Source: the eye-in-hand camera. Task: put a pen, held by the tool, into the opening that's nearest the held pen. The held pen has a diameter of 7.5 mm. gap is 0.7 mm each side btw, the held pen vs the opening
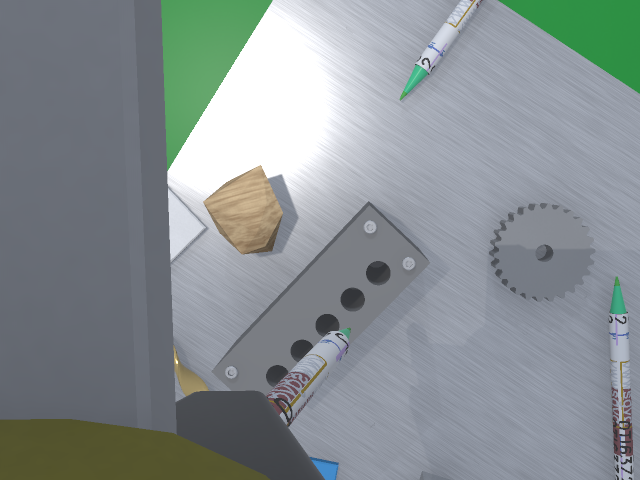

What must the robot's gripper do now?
Tilt the pen's rear end 12° to the right and 2° toward the top of the picture, pivoting on its leading end. Then slide it straight in.
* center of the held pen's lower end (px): (349, 328)
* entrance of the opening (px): (352, 299)
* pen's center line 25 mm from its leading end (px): (325, 355)
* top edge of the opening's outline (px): (352, 287)
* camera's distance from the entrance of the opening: 22.3 cm
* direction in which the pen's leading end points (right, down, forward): [0.29, -0.13, 0.95]

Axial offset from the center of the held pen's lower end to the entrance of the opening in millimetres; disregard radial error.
Can't tell exactly when looking along the axis: roughly 29 to 53 mm. A side view would settle it.
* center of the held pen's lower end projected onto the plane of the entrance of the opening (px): (352, 299)
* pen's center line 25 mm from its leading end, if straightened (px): (347, 352)
